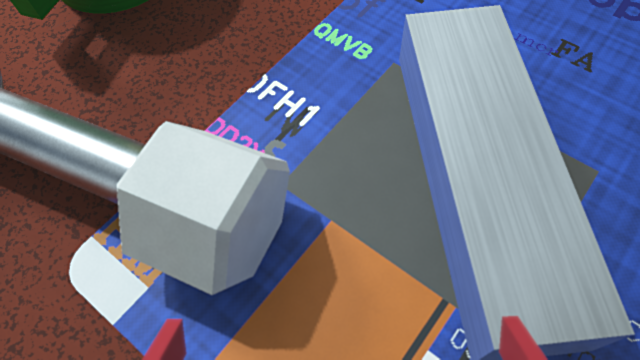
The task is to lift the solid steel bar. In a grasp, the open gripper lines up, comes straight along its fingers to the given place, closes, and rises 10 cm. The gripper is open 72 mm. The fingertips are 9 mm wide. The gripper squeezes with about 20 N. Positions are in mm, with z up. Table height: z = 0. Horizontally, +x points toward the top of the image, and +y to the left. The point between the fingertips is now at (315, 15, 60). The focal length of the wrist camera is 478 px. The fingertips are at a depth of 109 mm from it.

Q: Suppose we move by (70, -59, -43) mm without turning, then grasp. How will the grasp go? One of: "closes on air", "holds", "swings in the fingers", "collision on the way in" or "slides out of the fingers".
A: holds

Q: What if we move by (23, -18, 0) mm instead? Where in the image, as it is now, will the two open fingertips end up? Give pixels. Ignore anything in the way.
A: (268, 242) and (557, 238)

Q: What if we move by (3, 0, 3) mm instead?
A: (182, 319) and (501, 316)
